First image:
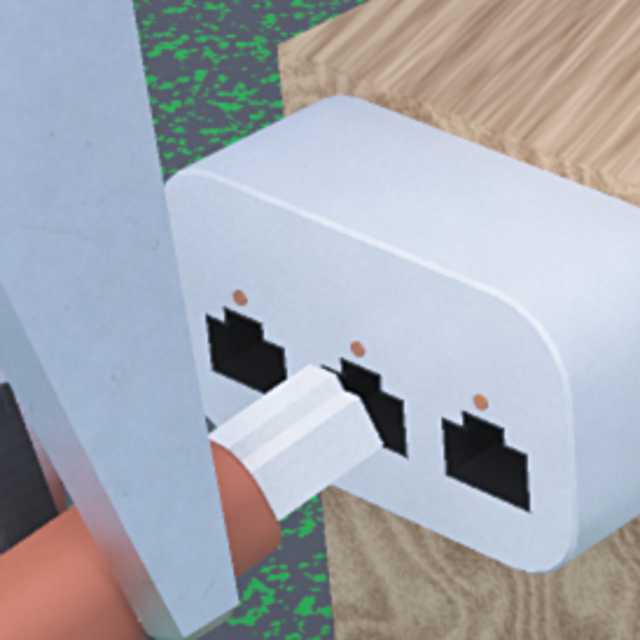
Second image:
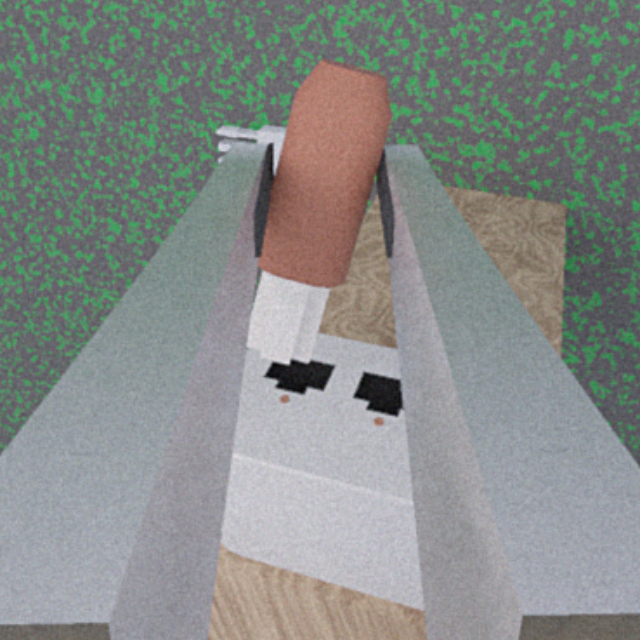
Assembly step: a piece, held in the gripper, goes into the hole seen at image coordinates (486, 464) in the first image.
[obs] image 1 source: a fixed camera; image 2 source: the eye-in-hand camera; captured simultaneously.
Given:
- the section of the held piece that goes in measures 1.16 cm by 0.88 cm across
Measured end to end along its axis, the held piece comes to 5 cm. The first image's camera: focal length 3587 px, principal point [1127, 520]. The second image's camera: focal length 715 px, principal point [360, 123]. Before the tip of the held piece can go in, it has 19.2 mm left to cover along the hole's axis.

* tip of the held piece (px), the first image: [344, 408]
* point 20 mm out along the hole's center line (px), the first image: [363, 542]
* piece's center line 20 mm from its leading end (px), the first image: [196, 512]
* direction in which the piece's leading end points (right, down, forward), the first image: [0.69, -0.57, 0.46]
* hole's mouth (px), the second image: [300, 371]
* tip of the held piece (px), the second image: [278, 346]
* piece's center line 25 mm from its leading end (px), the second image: [314, 213]
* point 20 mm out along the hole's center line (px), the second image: [300, 288]
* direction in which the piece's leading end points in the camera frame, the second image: [-0.27, 0.95, 0.17]
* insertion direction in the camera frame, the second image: [-0.03, 0.93, 0.36]
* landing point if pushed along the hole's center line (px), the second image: [279, 431]
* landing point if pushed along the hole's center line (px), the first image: [465, 337]

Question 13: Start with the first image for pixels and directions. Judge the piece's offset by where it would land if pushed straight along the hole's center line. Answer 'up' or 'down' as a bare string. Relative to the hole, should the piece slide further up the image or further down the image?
down

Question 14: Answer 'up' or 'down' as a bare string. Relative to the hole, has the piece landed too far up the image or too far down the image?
up

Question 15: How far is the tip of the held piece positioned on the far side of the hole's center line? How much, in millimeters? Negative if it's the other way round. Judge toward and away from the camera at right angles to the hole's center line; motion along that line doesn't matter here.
-9

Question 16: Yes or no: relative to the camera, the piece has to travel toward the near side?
No

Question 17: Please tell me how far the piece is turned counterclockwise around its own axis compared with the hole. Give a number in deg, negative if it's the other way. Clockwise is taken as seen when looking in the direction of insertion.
14

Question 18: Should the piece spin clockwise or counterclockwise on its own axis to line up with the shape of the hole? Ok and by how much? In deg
14° clockwise

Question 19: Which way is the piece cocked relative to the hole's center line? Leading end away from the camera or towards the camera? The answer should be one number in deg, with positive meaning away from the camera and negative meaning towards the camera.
-17

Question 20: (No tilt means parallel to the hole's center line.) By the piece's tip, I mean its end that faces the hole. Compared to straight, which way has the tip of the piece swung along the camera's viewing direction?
Toward the camera

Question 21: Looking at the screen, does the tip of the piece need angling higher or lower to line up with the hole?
Lower

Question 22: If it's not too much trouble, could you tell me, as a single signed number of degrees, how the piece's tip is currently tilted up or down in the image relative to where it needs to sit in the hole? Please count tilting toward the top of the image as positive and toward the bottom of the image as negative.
+4°

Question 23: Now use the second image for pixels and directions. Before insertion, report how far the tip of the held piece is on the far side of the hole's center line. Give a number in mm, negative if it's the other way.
-16

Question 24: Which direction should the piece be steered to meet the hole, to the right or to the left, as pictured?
It should be steered to the right.

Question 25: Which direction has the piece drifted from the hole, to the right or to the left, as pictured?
It has drifted to the left.
